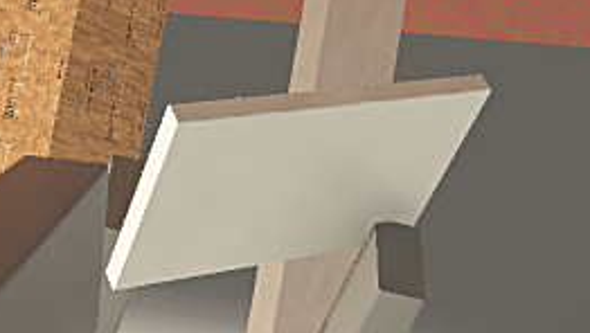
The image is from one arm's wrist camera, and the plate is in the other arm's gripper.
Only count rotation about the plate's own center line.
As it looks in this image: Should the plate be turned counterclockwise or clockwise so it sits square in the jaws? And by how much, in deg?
clockwise, 27°
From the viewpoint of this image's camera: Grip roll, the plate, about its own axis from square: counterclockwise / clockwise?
counterclockwise
